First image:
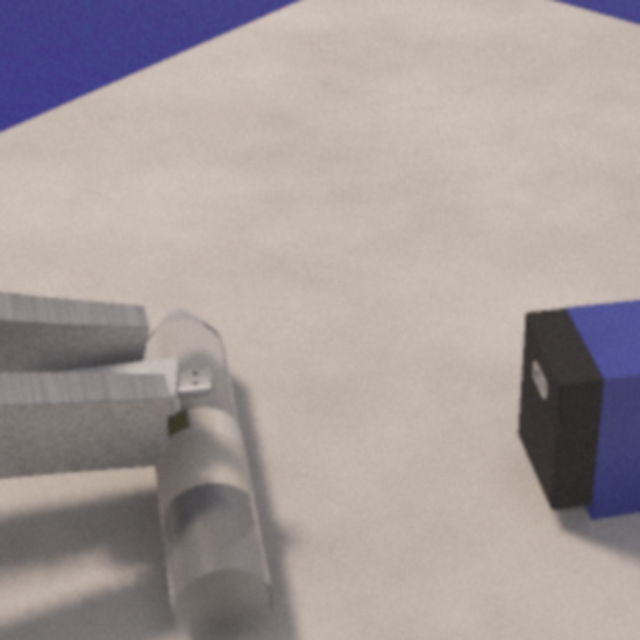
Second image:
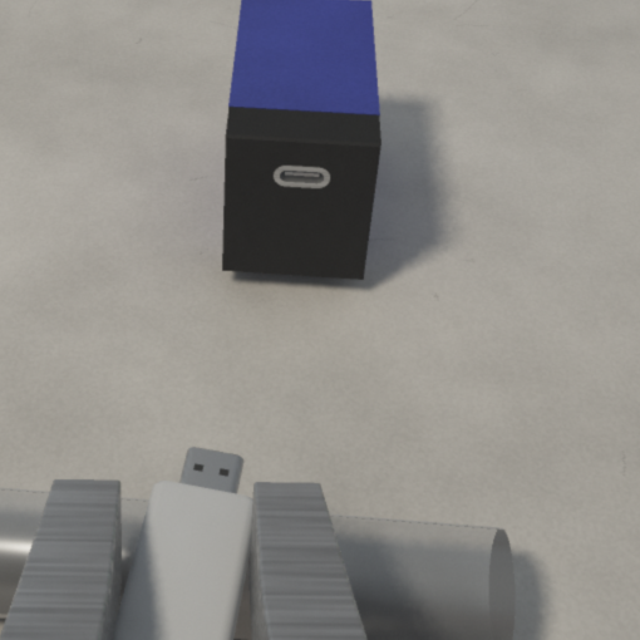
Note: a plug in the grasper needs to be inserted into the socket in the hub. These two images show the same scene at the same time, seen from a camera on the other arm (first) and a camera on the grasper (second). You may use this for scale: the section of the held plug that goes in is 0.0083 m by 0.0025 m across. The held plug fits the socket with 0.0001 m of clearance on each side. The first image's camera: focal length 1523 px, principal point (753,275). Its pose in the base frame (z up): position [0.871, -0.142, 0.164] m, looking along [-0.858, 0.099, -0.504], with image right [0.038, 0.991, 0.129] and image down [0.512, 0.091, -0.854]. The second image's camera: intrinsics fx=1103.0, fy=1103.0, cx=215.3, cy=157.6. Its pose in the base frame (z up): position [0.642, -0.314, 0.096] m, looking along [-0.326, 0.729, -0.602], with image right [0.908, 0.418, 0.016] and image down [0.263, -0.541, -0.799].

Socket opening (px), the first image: (539,379)
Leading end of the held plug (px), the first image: (213,381)
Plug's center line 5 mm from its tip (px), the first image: (188,384)
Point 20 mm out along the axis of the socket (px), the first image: (451,390)
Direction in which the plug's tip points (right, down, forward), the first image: [0.96, -0.11, 0.24]
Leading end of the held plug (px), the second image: (215,454)
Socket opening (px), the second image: (301,176)
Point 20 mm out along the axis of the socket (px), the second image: (300,245)
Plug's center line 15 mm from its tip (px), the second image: (193,550)
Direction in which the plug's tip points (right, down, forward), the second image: [0.20, -0.66, 0.72]
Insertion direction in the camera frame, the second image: [0.08, -0.60, 0.80]
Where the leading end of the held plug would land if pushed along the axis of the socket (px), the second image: (243,166)
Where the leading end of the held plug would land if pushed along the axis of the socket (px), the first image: (526,345)
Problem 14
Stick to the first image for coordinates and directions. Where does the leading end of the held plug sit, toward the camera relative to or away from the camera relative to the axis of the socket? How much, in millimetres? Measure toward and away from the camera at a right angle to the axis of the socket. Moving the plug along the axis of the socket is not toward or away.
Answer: Away, 8.2 mm
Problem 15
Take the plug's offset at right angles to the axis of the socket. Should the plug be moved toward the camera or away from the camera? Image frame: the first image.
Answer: toward the camera
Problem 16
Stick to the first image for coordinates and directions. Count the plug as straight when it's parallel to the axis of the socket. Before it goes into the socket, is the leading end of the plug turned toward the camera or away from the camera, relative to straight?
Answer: toward
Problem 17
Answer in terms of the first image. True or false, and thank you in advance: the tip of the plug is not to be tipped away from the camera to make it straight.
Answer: False
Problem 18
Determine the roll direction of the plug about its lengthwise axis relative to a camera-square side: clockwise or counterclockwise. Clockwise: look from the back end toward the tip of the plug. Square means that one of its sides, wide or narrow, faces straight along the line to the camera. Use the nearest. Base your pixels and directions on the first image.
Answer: Clockwise
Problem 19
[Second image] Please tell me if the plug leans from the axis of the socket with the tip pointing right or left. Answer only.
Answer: Right
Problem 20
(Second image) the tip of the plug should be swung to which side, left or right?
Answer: left
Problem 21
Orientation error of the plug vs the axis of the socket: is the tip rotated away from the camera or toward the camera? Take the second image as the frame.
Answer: Toward
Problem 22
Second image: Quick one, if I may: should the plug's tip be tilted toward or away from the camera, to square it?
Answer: Away
